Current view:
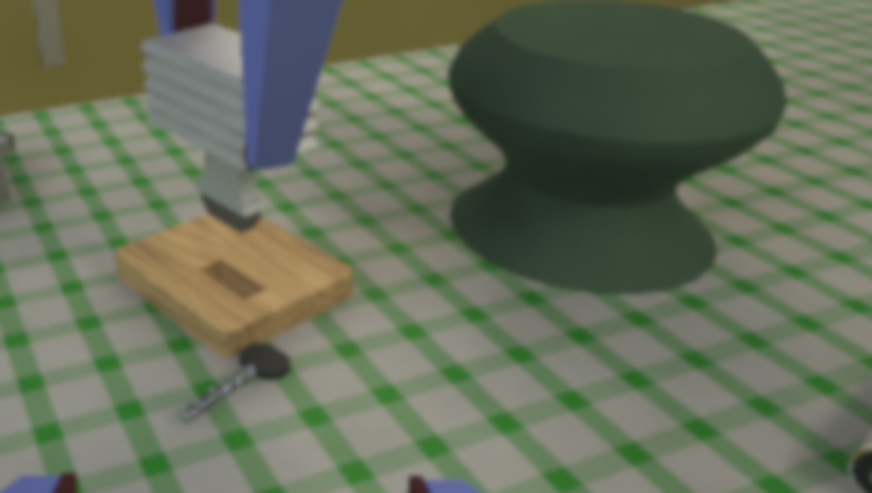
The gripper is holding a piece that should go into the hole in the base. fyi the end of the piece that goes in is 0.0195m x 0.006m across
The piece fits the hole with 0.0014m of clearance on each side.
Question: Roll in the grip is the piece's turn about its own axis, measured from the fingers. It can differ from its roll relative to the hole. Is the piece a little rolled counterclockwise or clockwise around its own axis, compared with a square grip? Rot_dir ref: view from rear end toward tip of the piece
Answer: counterclockwise
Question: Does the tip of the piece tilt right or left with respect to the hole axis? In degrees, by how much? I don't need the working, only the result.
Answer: 0°
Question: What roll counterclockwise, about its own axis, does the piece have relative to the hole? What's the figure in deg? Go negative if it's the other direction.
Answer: 0
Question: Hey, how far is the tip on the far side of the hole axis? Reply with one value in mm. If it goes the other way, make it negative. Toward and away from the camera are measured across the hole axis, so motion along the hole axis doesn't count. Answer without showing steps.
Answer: +0.2
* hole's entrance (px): (232, 278)
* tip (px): (230, 220)
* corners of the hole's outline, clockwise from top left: (198, 268), (221, 259), (267, 289), (244, 300)
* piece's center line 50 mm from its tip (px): (226, 50)
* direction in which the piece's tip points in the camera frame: [0.02, 0.86, 0.51]
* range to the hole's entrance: 26.0 cm
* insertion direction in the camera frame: [0.02, 0.86, 0.51]
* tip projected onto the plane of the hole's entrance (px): (232, 278)
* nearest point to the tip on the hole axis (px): (231, 221)
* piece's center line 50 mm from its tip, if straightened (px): (226, 50)
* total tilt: 0°
